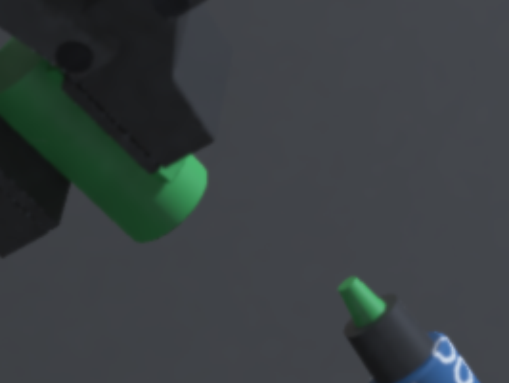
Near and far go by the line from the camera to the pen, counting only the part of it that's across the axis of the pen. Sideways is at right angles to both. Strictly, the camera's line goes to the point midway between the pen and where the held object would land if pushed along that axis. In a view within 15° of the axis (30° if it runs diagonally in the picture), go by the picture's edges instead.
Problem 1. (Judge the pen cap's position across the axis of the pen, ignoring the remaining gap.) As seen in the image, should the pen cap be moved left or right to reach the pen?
Right
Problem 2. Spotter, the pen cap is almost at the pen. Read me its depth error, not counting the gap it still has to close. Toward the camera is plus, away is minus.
-11.9 mm
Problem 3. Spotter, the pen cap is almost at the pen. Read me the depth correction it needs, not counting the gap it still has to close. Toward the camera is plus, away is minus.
+11.9 mm
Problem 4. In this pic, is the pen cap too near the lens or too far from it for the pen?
Too far
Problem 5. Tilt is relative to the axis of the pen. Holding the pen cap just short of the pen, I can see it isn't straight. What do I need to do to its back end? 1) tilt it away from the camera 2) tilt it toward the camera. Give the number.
1
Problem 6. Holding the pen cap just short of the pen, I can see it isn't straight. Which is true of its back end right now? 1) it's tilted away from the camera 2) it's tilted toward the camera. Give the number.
2
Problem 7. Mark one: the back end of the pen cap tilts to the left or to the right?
left
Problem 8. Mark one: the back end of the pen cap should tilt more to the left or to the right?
right
